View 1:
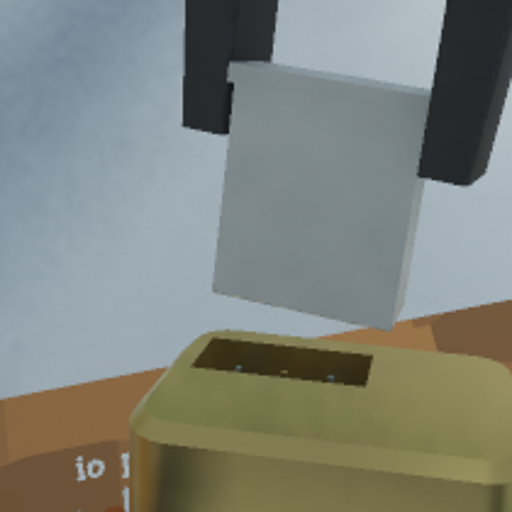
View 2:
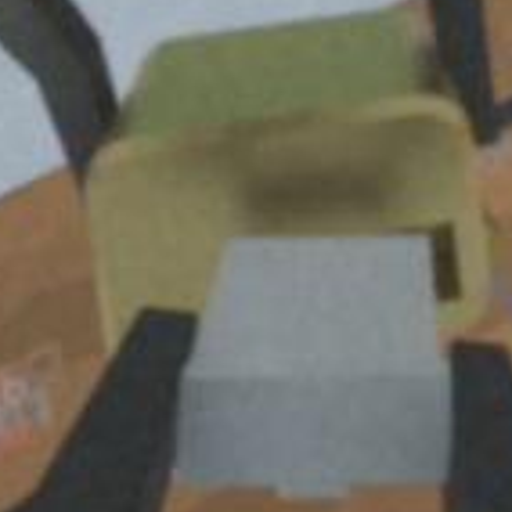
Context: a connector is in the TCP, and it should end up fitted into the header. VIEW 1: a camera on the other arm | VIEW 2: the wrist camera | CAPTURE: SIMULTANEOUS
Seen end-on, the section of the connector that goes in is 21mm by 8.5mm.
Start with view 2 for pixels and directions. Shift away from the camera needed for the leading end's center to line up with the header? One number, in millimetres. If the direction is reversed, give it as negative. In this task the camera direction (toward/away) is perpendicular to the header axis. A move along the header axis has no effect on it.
5.5

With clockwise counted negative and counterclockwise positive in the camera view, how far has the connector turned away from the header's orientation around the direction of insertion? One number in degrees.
-6°

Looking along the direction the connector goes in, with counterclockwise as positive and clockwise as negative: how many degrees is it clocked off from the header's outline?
-6°

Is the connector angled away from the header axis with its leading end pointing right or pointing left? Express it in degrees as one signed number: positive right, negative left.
4

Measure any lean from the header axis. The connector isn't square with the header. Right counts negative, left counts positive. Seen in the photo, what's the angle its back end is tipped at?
4°

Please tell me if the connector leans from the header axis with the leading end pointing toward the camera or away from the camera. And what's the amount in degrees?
0 degrees

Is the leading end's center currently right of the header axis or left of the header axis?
Left

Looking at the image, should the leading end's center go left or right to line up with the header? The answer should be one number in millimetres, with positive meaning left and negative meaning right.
-3.9

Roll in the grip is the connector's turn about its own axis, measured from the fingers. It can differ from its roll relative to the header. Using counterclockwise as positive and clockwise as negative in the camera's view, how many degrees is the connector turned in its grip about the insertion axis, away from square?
+7°

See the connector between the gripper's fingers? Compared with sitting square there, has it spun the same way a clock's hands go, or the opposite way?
It has spun the opposite way to a clock's hands, by 7°.
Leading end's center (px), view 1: (309, 300)
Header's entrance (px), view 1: (285, 360)
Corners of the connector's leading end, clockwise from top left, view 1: (211, 293), (239, 271), (403, 307), (390, 333)
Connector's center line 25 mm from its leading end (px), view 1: (339, 87)
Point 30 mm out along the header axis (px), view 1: (296, 127)
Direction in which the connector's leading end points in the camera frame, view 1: [-0.15, 0.96, 0.22]
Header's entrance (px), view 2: (364, 275)
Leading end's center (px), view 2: (329, 276)
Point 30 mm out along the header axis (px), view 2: (384, 436)
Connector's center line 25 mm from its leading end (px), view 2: (314, 422)
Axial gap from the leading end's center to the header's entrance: 10.6 mm
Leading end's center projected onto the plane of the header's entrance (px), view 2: (327, 232)
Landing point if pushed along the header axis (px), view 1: (305, 384)
